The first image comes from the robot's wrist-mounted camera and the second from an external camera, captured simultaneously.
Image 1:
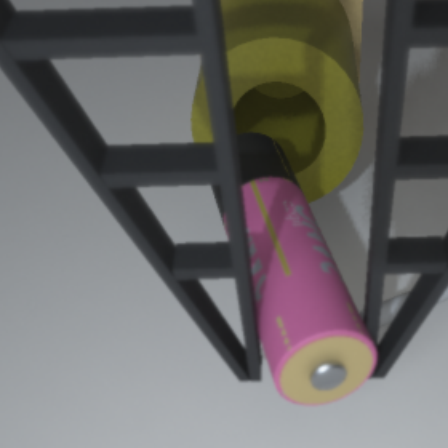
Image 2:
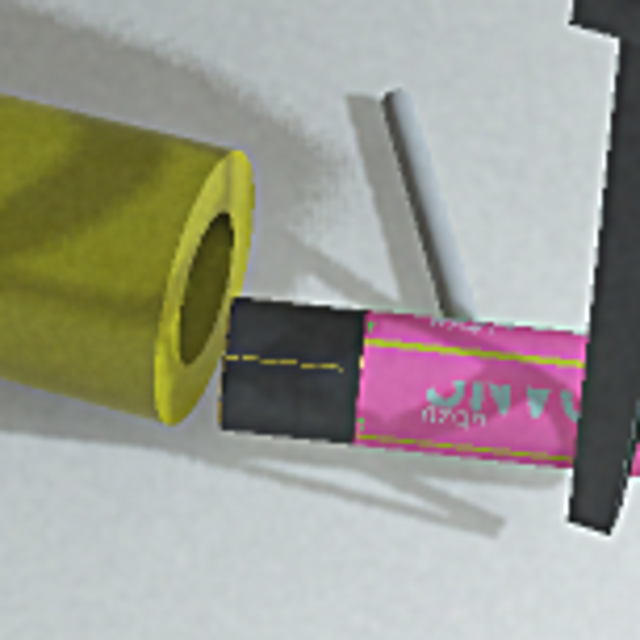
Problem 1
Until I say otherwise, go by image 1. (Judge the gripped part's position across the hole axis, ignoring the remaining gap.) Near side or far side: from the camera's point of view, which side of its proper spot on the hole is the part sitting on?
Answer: Far side
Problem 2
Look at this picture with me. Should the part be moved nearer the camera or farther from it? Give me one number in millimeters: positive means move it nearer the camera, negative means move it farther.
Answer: +5.4 mm
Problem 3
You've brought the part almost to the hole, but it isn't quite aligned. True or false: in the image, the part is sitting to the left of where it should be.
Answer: True
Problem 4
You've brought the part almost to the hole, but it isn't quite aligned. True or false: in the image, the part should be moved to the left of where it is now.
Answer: False
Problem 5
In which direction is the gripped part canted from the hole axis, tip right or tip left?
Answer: left
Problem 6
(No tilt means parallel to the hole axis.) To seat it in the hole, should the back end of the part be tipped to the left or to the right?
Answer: left
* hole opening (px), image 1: (277, 132)
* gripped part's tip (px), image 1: (248, 170)
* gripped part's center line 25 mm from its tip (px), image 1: (281, 256)
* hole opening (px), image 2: (206, 288)
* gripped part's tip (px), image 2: (224, 362)
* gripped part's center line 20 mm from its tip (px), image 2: (415, 383)
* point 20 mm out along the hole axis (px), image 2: (386, 335)
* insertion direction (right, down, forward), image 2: [-0.90, -0.23, 0.37]
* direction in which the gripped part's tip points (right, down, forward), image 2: [-0.98, -0.10, 0.17]
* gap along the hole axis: 4.1 mm
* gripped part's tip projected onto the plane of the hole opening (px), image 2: (187, 353)
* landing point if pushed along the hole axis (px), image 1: (249, 158)
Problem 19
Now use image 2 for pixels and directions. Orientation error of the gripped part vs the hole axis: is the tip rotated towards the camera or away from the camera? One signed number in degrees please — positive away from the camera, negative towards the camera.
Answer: -12
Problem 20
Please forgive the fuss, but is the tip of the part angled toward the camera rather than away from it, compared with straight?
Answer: Yes
